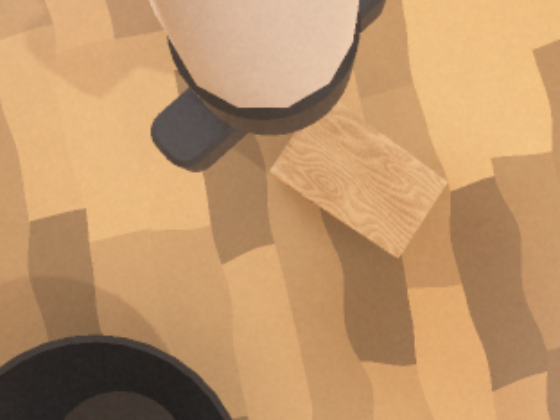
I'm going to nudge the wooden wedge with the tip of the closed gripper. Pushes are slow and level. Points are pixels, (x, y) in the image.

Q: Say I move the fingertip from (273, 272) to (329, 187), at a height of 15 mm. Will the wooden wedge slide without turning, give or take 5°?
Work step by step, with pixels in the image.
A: In the image, it goes mostly up.
The center of mass is at (343, 166).
The push's line passes through the center of mass.
Pushing up, through the center of mass, slides it with almost no turn.
Answer: Yes
